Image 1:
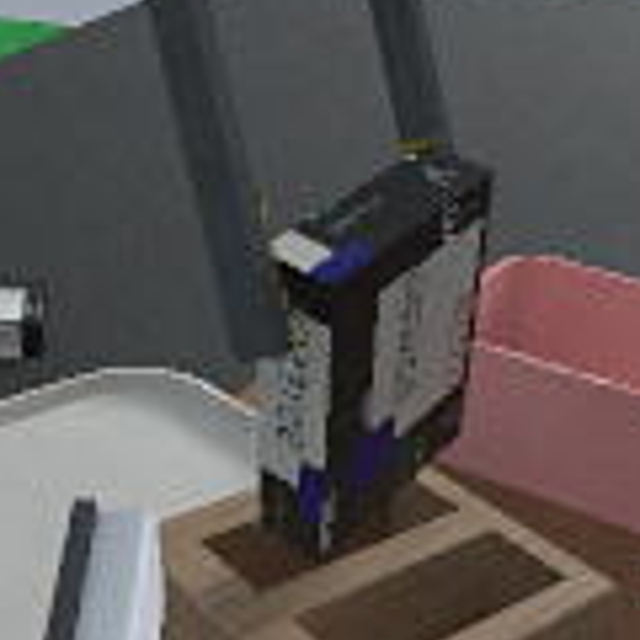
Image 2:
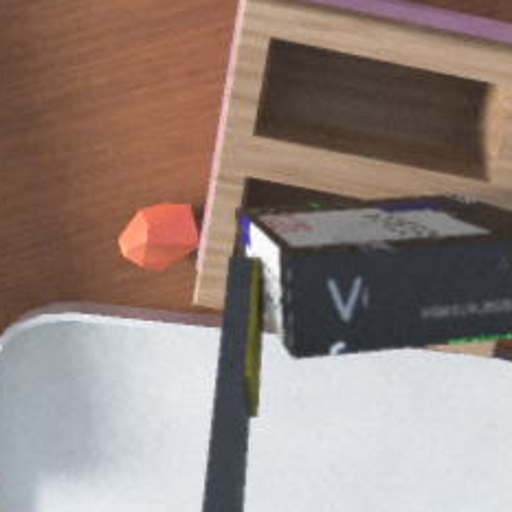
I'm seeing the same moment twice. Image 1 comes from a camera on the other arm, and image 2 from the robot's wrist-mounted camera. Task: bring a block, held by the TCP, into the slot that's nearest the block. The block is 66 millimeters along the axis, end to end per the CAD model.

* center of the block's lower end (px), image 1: (364, 477)
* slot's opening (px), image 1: (334, 524)
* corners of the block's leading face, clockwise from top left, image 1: (258, 526), (403, 403), (460, 434), (319, 564)
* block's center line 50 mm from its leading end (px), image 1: (378, 281)
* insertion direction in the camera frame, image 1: [-0.08, 0.93, 0.36]
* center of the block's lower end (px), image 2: (348, 236)
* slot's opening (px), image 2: (354, 244)
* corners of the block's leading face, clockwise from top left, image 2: (235, 207), (453, 193), (454, 262), (239, 279)
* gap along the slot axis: 12.8 mm
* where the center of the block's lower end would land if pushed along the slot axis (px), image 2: (347, 220)
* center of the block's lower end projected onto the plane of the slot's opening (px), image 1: (359, 531)
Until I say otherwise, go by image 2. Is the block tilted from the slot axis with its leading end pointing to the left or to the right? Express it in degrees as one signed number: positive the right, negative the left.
-12
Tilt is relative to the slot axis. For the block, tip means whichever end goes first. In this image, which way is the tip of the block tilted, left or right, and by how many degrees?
Left, 12 degrees
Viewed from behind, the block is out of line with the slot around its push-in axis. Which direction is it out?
Counterclockwise
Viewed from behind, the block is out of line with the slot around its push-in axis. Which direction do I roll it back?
Clockwise
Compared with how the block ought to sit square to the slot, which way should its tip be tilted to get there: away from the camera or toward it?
Toward it
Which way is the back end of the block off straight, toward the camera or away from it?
Toward the camera, by 7°.
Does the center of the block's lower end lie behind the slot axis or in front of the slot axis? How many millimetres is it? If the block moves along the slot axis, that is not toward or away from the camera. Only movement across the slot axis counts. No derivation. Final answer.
in front, 5.7 mm
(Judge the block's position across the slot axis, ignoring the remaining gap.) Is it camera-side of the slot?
Yes.
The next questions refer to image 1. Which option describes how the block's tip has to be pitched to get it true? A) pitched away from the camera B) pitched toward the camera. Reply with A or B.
B
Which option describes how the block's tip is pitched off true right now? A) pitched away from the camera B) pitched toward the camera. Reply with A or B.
A
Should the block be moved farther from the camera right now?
Yes
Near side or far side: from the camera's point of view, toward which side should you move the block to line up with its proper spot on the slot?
Far side
